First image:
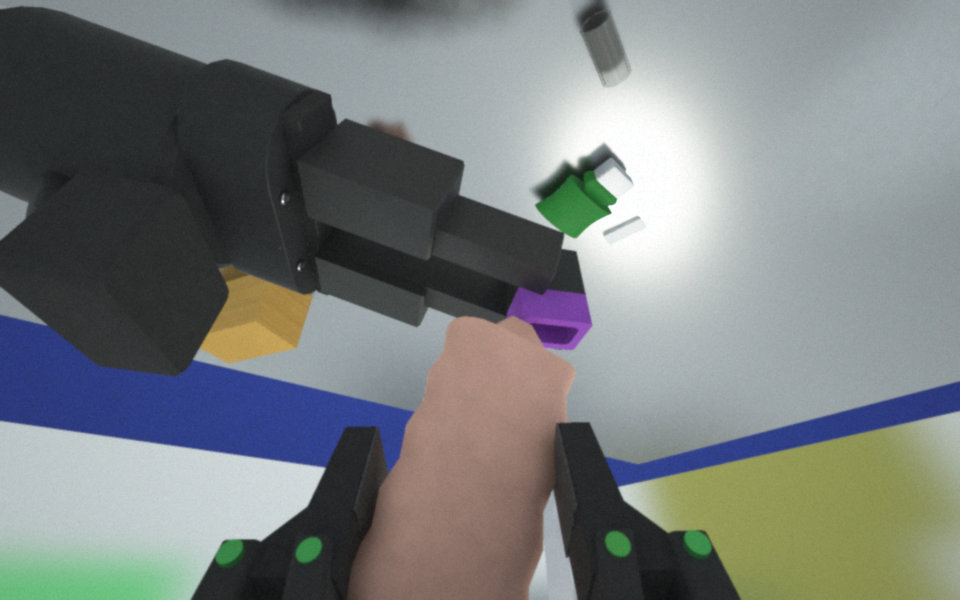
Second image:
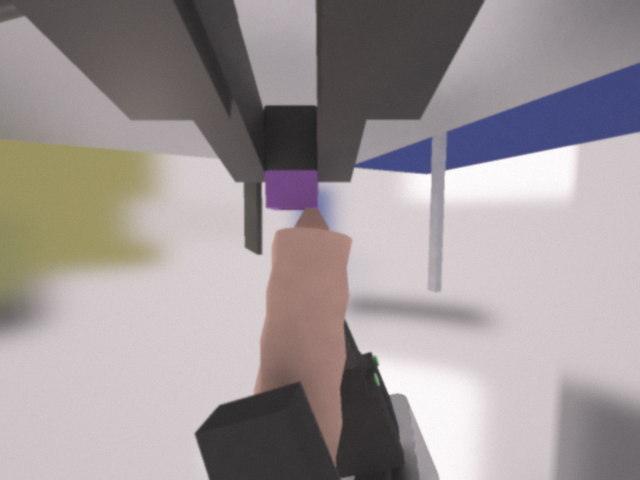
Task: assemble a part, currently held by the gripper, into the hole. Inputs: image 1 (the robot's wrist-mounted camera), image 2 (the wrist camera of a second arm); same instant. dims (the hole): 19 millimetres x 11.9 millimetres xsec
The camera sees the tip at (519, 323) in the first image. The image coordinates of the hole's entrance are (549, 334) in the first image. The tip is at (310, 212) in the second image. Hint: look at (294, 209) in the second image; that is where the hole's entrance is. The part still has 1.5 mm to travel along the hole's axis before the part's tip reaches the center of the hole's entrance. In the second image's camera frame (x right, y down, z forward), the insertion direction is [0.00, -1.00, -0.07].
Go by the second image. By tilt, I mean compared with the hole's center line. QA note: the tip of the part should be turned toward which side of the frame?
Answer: Left
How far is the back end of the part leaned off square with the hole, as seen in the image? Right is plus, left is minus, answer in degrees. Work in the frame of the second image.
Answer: -6°
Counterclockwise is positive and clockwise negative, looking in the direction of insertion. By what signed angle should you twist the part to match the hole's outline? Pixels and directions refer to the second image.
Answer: +11°
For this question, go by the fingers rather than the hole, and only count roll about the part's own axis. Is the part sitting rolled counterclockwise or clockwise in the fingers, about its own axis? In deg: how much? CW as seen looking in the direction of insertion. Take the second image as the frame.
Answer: Clockwise, 24°
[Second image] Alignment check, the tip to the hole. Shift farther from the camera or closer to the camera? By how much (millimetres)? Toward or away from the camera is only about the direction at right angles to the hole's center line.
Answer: Farther, 14 mm
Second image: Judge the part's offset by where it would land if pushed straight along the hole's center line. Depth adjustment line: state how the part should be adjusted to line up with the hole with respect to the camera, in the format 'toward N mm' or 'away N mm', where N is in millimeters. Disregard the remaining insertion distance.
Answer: away 14 mm
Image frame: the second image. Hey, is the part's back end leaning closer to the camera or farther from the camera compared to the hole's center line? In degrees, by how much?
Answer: Closer, 17°
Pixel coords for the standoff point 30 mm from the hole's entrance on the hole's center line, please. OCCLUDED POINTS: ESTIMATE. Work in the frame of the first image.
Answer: (559, 416)
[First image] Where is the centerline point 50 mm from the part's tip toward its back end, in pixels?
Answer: (474, 475)
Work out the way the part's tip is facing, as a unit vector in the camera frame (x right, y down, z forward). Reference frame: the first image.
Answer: [0.30, -0.78, 0.56]
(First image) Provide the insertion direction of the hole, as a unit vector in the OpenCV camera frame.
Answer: [-0.01, -0.80, 0.60]
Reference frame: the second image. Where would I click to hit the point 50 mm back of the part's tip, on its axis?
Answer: (296, 364)
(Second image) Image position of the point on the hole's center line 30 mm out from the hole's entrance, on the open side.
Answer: (295, 283)
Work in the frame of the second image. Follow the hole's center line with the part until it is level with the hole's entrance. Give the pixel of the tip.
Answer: (310, 207)
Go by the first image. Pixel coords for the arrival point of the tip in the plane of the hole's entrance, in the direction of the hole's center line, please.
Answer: (519, 319)
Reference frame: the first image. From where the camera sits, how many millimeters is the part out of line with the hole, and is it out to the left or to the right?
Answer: 10 mm, to the left
